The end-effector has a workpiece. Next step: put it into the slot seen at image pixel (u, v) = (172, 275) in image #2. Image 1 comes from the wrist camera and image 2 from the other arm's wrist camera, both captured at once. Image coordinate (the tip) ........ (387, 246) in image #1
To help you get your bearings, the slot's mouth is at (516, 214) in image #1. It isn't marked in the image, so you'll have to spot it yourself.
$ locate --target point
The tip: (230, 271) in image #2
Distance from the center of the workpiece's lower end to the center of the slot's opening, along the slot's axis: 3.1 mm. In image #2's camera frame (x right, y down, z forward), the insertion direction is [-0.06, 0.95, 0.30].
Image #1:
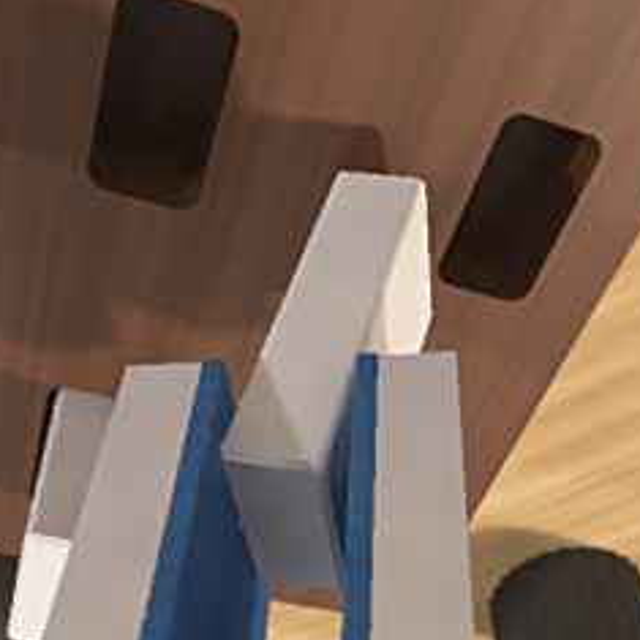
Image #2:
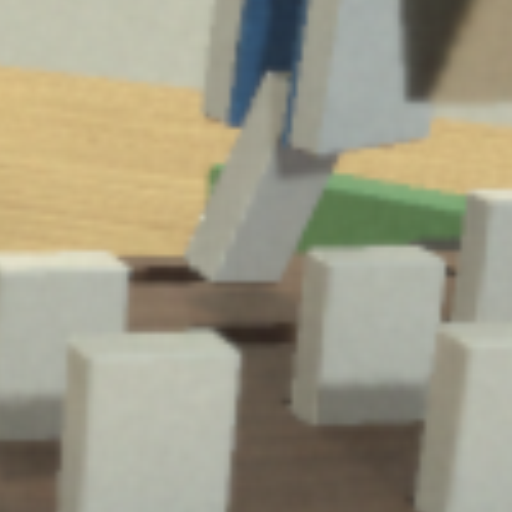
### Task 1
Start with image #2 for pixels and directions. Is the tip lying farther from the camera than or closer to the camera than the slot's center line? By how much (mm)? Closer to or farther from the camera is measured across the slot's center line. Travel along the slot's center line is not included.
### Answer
closer, 8 mm

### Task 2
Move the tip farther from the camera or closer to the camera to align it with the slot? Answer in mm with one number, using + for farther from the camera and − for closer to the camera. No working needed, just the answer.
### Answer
+8

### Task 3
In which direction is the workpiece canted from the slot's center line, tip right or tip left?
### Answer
left

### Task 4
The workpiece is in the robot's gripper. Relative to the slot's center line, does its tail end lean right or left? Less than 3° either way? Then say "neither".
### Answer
right

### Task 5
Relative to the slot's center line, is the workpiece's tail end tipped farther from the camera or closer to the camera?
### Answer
closer

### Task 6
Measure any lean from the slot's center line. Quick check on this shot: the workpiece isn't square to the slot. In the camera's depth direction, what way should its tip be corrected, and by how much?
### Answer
Toward the camera, 7.2°

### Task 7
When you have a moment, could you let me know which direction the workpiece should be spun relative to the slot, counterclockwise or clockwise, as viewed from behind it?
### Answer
Clockwise
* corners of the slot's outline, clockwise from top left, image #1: (509, 107), (609, 141), (522, 305), (430, 280)
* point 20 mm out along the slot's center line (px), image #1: (560, 354)
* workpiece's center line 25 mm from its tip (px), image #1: (304, 476)
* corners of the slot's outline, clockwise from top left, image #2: (109, 268), (213, 266), (236, 281), (129, 284)
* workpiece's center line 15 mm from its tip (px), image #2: (273, 179)
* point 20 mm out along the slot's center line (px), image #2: (183, 141)
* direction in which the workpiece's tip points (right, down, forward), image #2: [-0.36, 0.83, 0.42]
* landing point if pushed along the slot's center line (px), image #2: (228, 292)
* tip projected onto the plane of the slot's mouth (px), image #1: (385, 226)
